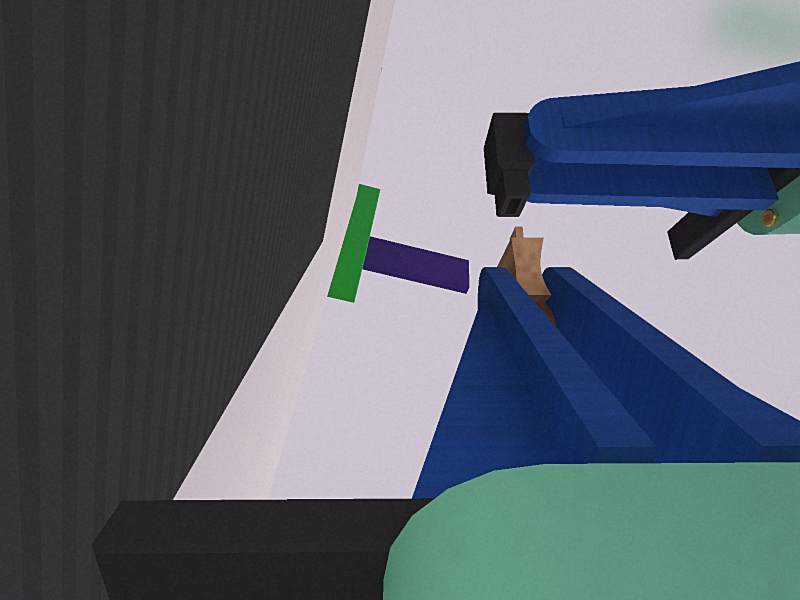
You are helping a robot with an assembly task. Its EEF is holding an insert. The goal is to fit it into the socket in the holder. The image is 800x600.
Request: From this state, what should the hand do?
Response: It's lined up and straight, so slide it straight in.
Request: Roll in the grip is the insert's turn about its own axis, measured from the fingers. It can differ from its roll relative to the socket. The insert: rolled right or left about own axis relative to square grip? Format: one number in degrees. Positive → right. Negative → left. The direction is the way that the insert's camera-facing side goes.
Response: 0
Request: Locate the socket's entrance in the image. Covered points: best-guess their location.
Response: [512, 206]
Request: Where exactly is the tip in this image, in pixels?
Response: [515, 232]
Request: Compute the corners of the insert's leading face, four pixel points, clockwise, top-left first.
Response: [515, 226], [522, 226], [516, 238], [509, 238]
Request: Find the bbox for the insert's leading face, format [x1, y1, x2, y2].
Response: [509, 226, 522, 238]
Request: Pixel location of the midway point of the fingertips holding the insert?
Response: [517, 289]
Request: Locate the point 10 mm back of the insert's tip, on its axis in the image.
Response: [519, 270]
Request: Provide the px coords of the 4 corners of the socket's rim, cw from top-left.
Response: [511, 198], [521, 198], [514, 214], [504, 214]
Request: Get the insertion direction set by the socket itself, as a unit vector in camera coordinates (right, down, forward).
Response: [-0.01, -0.94, 0.35]
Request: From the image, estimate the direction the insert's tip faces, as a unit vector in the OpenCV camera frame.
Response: [-0.01, -0.94, 0.35]
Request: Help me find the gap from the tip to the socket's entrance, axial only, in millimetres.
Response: 7.2 mm
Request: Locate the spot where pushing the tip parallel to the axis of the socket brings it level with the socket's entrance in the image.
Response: [512, 206]
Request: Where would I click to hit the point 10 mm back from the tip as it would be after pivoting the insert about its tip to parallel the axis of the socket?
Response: [519, 270]
